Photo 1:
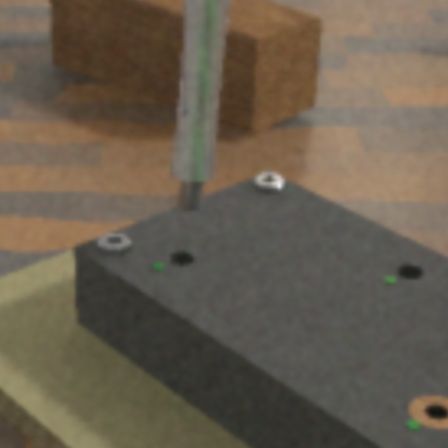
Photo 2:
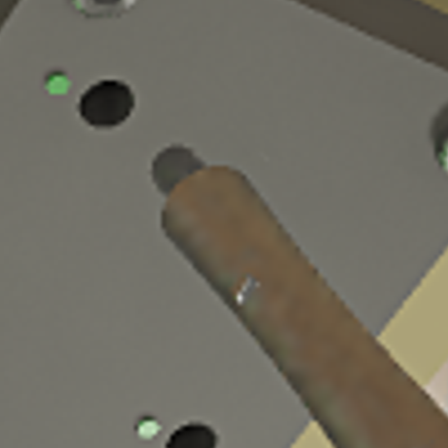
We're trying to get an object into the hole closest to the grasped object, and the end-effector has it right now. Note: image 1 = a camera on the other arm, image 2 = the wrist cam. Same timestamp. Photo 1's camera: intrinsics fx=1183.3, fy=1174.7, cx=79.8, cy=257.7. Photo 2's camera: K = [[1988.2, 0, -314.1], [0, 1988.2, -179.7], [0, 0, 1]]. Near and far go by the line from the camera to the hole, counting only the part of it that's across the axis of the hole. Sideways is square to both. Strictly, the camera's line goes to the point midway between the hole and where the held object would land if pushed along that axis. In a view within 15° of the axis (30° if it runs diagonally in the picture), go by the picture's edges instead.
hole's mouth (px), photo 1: (180, 258)
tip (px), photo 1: (189, 207)
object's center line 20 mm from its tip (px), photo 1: (198, 102)
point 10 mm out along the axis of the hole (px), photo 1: (181, 211)
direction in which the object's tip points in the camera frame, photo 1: [-0.05, 0.92, 0.38]
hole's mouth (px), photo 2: (106, 104)
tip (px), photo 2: (171, 164)
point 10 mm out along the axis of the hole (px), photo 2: (138, 167)
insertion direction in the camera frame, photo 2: [-0.08, -0.41, 0.91]
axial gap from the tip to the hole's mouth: 9 mm
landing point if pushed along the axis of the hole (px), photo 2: (140, 105)
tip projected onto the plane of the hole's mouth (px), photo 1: (188, 251)

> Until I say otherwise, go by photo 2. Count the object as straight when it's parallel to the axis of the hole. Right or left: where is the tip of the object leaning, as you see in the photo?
left

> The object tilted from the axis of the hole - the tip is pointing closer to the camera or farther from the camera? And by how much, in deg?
4 deg closer

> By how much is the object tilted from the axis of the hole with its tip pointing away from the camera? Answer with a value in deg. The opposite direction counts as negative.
-4

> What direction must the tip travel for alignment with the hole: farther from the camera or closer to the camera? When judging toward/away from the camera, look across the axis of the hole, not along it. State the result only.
closer

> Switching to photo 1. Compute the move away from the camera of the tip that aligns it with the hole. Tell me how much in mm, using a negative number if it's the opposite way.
-3

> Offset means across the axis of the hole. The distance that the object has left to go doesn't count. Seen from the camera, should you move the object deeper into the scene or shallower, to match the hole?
Shallower
